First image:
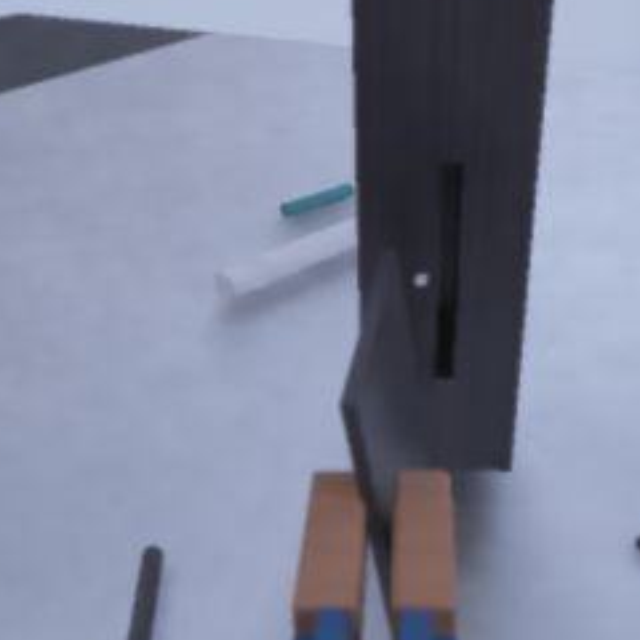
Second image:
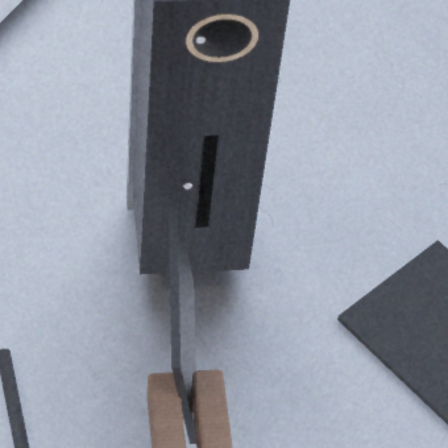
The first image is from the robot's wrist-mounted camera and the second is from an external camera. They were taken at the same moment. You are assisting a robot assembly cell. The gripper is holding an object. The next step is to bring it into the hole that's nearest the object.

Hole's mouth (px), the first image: (448, 280)
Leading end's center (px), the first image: (407, 356)
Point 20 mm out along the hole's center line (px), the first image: (451, 331)
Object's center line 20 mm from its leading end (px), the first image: (396, 416)
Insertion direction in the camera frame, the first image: [0.00, -0.55, 0.83]
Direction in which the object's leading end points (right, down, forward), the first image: [0.07, -0.55, 0.83]
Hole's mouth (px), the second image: (206, 184)
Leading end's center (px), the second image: (181, 242)
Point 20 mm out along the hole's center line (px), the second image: (214, 247)
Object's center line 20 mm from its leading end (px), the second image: (183, 306)
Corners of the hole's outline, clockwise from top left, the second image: (205, 136), (218, 136), (208, 228), (195, 229)
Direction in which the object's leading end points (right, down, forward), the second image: [0.02, -0.83, 0.56]
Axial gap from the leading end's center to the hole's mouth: 11.5 mm
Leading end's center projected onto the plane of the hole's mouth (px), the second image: (177, 206)
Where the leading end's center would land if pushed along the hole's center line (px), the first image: (408, 326)
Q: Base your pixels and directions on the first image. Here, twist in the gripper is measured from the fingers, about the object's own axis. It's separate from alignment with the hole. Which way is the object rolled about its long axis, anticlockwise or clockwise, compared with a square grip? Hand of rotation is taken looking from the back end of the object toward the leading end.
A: Anticlockwise
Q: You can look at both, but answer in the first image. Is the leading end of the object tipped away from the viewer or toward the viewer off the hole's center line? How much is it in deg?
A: 0 degrees
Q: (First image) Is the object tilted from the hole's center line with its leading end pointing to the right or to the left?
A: Right
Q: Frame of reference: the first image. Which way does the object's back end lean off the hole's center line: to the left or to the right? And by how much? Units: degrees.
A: 4 degrees left
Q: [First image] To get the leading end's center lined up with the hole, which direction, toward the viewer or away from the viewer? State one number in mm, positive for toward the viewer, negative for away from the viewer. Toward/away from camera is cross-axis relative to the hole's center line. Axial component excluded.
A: 9.4
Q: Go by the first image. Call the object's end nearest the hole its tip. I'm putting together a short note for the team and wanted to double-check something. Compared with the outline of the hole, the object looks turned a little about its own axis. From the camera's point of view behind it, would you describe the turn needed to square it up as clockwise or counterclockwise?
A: Clockwise
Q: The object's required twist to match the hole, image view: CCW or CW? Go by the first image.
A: CW
